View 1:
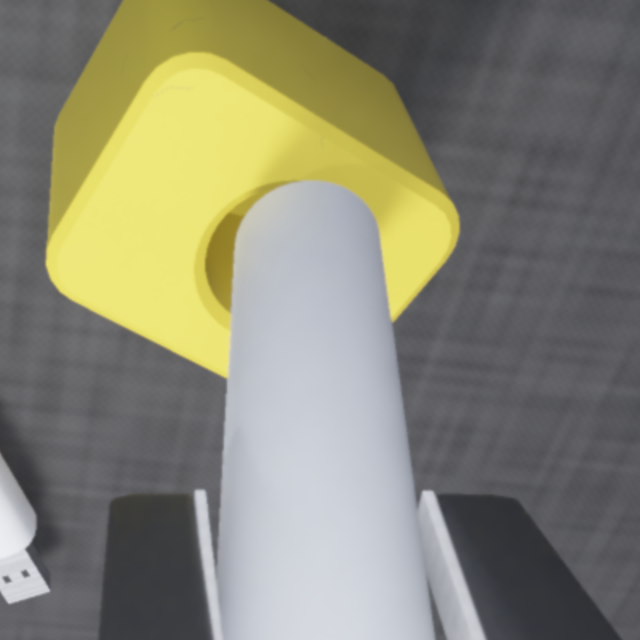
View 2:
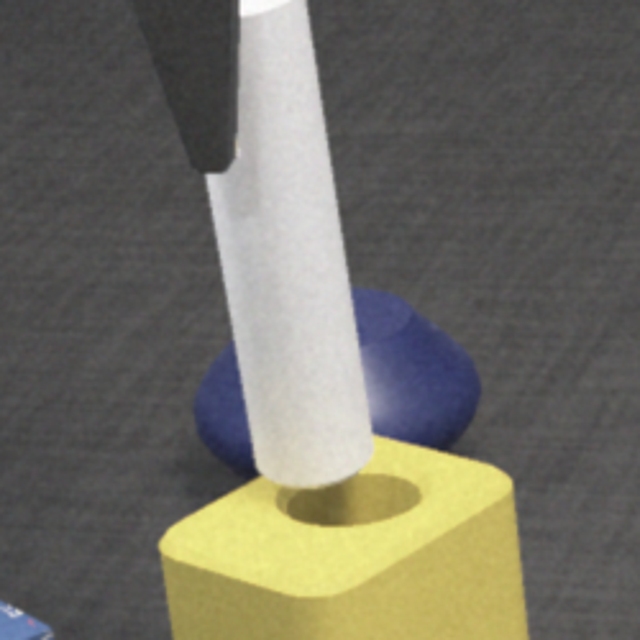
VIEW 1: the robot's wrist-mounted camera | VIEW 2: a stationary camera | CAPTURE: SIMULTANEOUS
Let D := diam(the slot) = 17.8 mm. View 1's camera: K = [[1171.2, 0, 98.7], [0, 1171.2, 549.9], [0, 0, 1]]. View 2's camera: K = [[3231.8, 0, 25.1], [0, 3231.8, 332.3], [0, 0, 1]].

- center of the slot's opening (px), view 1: (283, 265)
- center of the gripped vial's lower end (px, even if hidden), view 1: (306, 244)
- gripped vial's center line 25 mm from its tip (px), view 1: (311, 372)
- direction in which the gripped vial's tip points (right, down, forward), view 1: [0.11, -0.67, 0.73]
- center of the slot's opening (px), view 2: (352, 492)
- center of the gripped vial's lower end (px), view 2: (316, 460)
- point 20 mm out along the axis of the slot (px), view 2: (335, 352)
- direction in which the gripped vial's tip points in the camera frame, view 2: [0.18, 0.87, 0.46]
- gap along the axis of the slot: 4.0 mm
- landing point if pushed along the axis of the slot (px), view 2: (319, 488)
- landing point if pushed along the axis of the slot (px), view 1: (302, 227)

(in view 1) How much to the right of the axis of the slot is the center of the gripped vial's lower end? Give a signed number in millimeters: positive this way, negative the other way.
3.0

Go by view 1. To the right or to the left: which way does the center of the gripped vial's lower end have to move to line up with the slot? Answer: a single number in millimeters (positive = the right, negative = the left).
-3.0

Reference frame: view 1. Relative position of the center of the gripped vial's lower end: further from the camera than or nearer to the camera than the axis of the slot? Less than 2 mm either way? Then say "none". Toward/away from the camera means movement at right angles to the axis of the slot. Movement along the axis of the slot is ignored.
nearer

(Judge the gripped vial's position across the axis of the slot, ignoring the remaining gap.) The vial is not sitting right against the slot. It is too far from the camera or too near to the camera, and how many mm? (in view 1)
Too near to the camera, by 4.0 mm.

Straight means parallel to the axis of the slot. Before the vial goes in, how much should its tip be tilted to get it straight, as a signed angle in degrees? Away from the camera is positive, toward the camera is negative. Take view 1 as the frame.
-2°

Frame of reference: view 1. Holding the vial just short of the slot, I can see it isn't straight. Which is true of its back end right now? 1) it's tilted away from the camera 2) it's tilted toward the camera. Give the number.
2
